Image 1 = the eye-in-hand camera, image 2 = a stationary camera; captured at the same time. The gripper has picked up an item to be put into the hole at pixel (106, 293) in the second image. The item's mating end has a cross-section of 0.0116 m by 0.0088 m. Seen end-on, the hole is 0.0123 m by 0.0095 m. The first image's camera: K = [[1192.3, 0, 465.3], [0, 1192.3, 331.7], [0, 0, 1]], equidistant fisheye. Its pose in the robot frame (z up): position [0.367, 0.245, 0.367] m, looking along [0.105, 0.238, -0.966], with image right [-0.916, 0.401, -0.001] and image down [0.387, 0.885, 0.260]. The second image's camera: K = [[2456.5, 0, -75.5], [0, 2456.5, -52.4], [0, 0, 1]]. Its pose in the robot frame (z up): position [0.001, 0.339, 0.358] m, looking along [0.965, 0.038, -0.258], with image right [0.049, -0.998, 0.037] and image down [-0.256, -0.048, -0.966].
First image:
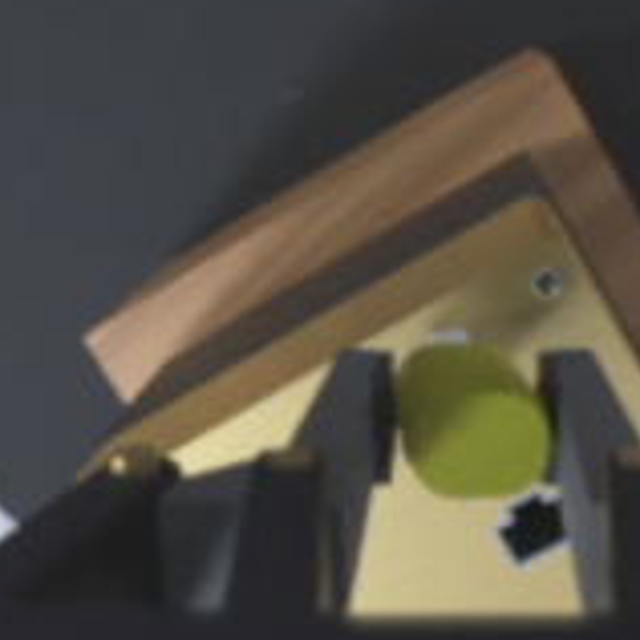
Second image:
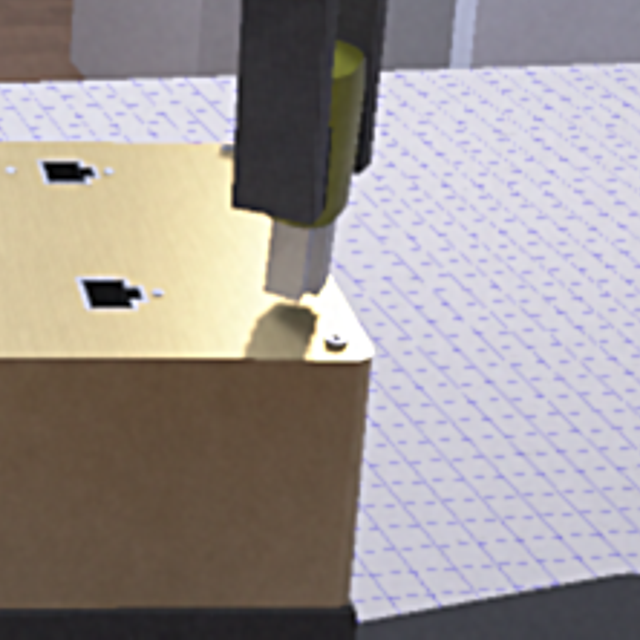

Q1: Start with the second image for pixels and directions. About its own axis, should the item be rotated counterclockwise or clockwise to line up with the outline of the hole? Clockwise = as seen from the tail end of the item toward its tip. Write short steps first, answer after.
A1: Across its tip, its midline runs from [267, 276] to [316, 290]
Matched to the hole, that would run from [266, 283] to [317, 284]
So it's rolled about 30° clockwise
Answer: counterclockwise

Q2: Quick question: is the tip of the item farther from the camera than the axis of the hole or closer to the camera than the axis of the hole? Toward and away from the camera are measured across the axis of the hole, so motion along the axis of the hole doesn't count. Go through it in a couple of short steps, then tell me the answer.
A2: The second image: tip at [291, 283], hole at [106, 293]
The first image: tip at [447, 367], hole at [540, 529]
Let g be the gap along the axis, d the offset away from the second image's camera, and s the offset to the right in the second image
s ≈ 30.9 mm
In the second image it looks 3.9 mm out along the axis: 0.92 g + 0.39 d - 0.02 s = 3.9
In the first image it looks -10.3 mm across the axis (right is positive): -0.98 d - 0.18 s = -10.3
Solving: g = 2.9 mm, d = 4.8 mm
Answer: farther

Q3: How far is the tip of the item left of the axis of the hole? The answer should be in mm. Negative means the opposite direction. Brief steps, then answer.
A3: Tip at [291, 283], hole at [106, 293]
Gap along the axis ≈ 2.6 mm
Pushed straight in, it lands at [290, 298]
Its miss has a component of 183.8 px right
Scale that way ≈ 5.96 px/mm
Offset = 183.8 / 5.96 = 30.8 mm
Answer: -30.8
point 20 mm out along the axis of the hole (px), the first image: [548, 587]
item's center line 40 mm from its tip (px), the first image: [477, 441]
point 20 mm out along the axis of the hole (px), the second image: [113, 182]
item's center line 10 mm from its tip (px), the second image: [298, 231]
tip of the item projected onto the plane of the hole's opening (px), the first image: [447, 362]
